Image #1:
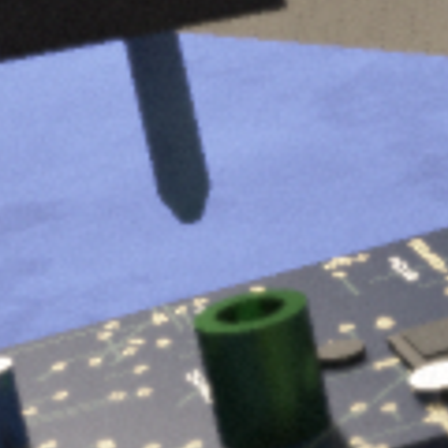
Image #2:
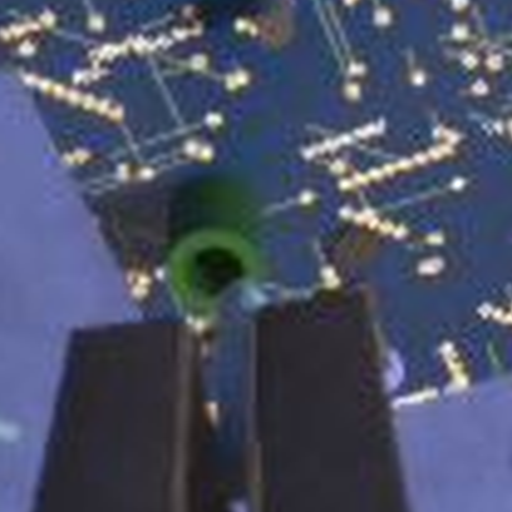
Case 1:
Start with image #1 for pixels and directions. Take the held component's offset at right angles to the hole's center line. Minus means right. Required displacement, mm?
-3.2 mm

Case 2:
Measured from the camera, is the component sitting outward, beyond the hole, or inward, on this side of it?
Outward
